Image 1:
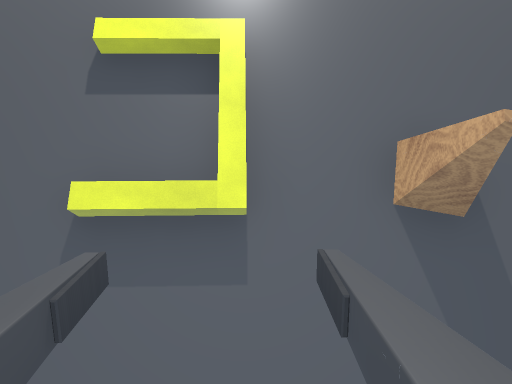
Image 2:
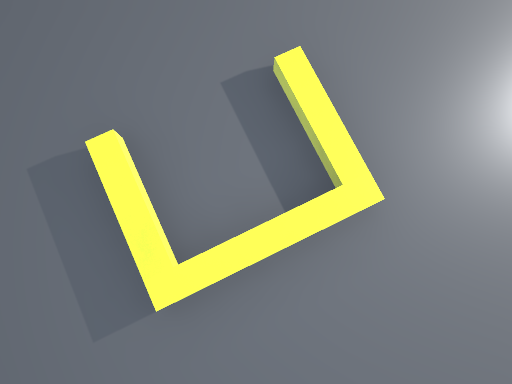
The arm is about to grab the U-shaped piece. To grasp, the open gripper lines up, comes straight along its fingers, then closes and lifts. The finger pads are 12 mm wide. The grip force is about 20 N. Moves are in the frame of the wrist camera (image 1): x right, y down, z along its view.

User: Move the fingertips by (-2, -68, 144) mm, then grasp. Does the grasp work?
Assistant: Yes.
